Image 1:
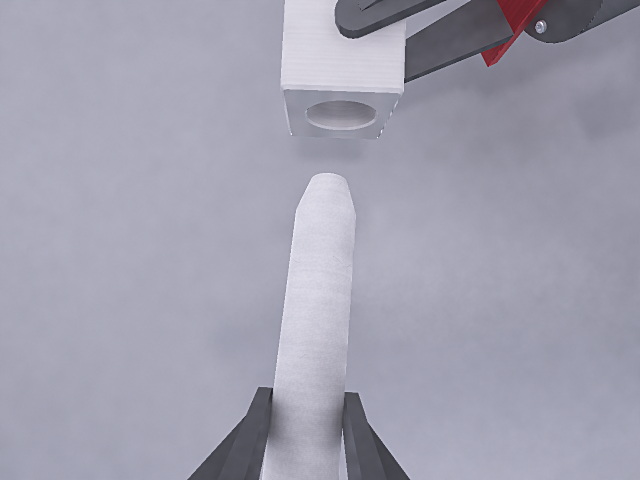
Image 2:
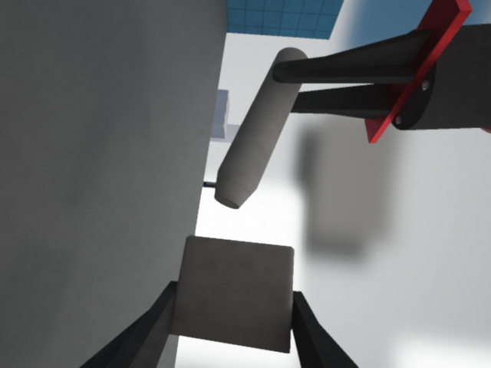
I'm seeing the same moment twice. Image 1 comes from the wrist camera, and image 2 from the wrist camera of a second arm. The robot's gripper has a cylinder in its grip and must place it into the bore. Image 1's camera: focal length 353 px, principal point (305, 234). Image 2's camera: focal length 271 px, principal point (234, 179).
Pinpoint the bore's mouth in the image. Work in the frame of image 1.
(340, 116)

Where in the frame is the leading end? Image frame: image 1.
(328, 182)

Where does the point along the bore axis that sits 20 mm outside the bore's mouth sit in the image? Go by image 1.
(338, 165)

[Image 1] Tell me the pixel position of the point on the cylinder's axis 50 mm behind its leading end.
(317, 296)

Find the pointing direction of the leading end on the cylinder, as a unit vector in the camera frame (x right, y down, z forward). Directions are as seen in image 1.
[0.11, -0.94, 0.33]

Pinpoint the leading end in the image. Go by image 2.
(226, 202)

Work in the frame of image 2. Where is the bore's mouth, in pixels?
(245, 247)

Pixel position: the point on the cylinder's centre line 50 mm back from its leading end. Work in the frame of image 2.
(258, 134)

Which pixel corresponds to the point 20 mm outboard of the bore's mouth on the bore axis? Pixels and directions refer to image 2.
(249, 209)

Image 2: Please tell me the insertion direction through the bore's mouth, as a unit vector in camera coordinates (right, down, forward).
[-0.13, 0.92, -0.38]

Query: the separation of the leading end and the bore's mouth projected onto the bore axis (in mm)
23.8 mm

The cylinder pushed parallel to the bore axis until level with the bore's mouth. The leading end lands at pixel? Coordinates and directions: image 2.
(220, 245)

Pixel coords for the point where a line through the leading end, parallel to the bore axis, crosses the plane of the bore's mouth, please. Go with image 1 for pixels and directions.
(331, 128)

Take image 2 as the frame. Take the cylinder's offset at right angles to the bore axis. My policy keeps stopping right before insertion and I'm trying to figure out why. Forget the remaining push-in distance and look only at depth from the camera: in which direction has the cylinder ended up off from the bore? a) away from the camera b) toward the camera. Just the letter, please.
a

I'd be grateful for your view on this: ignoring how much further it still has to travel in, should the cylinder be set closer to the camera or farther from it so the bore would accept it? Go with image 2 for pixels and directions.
closer

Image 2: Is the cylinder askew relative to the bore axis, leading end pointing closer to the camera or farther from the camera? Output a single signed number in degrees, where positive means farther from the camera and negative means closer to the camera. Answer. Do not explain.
-1

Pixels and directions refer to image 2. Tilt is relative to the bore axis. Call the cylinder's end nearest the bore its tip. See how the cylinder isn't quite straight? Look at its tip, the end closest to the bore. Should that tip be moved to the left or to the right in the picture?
Right
